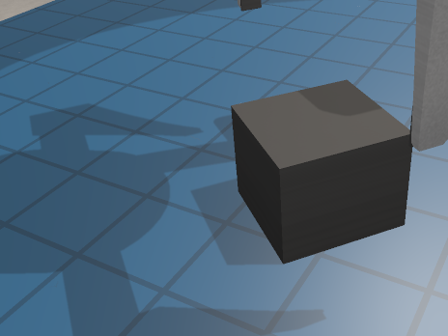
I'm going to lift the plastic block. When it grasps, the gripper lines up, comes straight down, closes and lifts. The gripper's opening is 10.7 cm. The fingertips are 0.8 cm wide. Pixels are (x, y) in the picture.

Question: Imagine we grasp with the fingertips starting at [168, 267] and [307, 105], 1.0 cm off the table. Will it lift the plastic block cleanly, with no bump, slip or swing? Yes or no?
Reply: No
